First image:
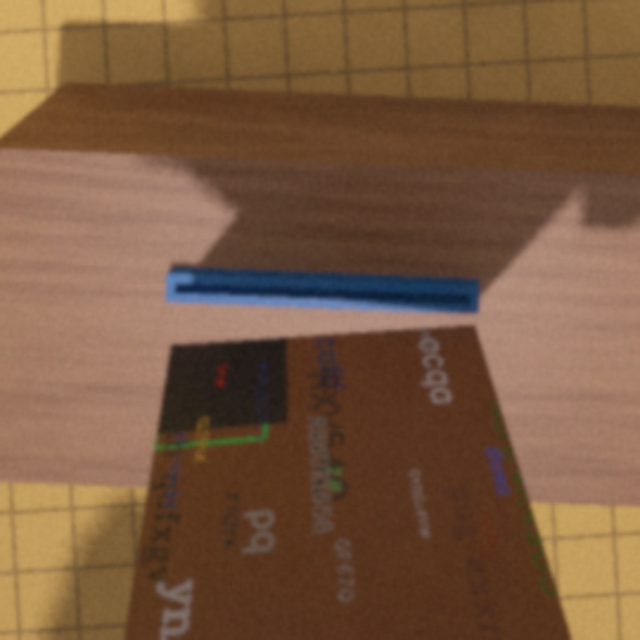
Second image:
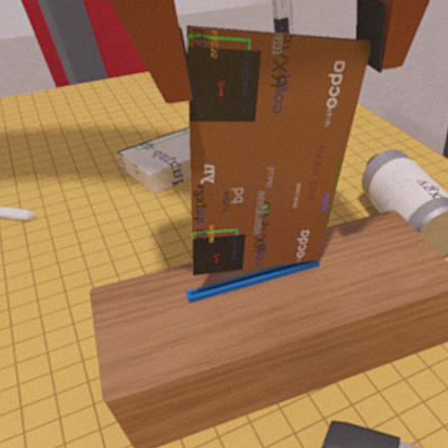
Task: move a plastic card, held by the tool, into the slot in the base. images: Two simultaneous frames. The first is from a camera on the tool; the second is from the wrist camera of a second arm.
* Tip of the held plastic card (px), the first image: [327, 335]
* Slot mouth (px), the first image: [322, 294]
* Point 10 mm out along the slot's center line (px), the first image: [316, 327]
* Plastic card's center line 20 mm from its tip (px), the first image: [334, 430]
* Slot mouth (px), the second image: [254, 276]
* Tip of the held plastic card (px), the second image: [259, 267]
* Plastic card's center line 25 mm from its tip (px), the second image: [265, 217]
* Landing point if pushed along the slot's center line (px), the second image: [261, 279]
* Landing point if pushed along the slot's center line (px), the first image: [331, 311]

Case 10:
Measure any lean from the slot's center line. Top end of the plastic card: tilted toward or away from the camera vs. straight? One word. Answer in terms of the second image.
toward

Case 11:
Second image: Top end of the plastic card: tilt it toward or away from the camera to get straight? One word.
away

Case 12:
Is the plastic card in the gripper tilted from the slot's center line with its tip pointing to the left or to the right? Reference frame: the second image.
Left

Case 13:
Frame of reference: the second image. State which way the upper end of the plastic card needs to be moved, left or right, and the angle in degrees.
Left, 11 degrees

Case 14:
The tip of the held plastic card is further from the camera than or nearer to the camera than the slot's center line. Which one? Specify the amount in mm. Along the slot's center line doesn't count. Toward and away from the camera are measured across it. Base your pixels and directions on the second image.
Nearer, 2.8 mm

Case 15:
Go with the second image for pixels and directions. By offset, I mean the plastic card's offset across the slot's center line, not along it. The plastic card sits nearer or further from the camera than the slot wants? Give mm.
Nearer, 2.8 mm.

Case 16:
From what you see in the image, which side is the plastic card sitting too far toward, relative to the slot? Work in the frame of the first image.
The right

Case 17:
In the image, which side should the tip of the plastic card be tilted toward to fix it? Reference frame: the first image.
Right
